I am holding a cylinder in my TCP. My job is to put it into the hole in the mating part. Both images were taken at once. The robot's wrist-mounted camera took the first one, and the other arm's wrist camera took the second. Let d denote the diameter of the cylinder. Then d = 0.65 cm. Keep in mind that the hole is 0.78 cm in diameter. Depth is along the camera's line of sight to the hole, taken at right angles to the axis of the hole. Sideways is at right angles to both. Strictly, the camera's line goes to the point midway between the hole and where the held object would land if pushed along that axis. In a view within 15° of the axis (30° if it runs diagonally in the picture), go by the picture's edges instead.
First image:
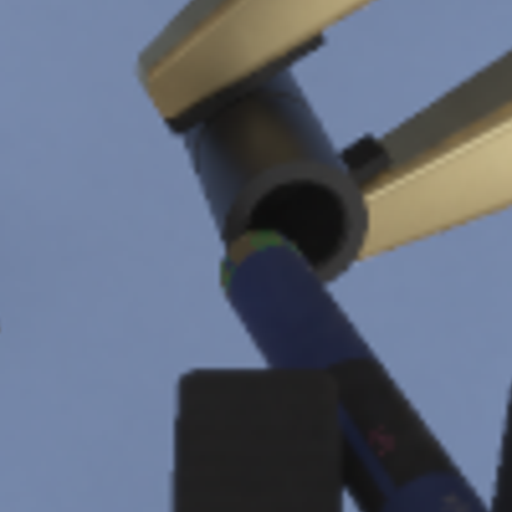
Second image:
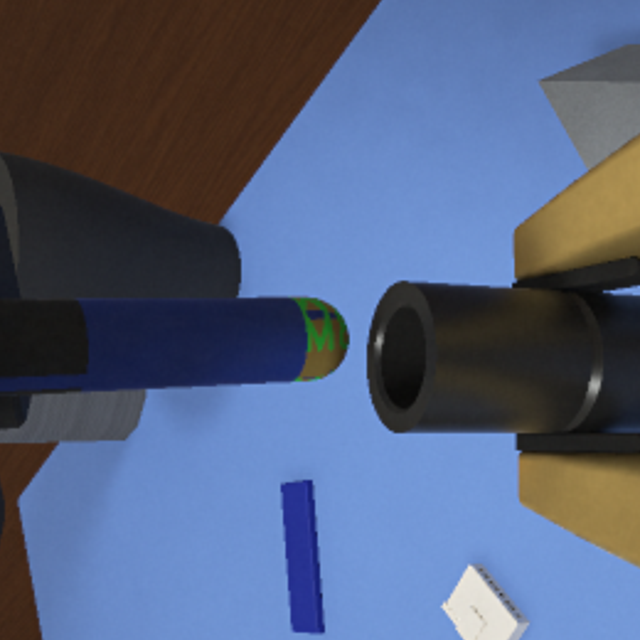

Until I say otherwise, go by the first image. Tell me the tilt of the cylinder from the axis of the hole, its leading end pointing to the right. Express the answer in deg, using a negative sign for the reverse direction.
-6.2

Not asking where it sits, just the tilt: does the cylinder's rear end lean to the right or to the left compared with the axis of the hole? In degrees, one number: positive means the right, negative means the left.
6.2

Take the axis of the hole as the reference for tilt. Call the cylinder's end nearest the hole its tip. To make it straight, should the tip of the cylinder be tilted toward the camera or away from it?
The tip should be tilted 3.0° away from the camera.

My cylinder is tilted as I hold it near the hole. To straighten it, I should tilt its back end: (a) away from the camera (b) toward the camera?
b

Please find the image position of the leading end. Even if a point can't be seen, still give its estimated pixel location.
(249, 255)

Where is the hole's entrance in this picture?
(296, 229)

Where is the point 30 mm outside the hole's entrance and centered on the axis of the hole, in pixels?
(398, 441)

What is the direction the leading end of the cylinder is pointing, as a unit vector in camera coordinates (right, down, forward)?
[-0.31, -0.52, 0.80]

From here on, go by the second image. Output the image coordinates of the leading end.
(342, 338)

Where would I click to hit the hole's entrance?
(399, 357)

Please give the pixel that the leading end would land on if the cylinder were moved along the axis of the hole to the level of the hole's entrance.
(376, 339)

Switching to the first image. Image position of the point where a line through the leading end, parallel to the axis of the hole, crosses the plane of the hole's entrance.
(242, 238)

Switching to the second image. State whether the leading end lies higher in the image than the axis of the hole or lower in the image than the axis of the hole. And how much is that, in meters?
0.001 m higher

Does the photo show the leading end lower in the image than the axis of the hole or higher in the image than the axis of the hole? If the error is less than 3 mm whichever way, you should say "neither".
neither
